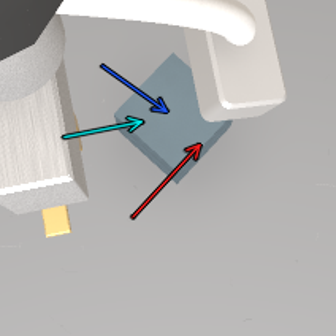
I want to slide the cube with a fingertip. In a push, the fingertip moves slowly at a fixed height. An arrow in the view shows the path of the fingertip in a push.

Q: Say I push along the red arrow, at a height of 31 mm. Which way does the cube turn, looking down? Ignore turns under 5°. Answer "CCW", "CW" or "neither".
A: CCW
